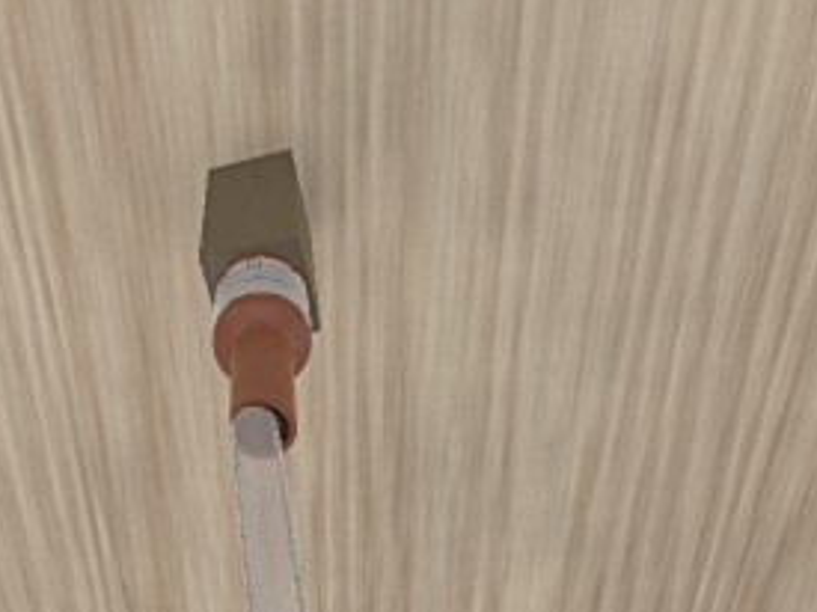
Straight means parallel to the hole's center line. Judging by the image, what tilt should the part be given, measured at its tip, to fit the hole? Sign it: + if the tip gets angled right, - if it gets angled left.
4°

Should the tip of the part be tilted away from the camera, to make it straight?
Yes

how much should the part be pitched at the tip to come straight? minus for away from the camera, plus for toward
-5°

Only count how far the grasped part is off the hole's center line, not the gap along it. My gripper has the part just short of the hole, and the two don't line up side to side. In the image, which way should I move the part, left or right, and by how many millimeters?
Right, 1.8 mm

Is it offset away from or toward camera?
Toward

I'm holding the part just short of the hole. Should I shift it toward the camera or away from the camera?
I should shift it away from the camera.
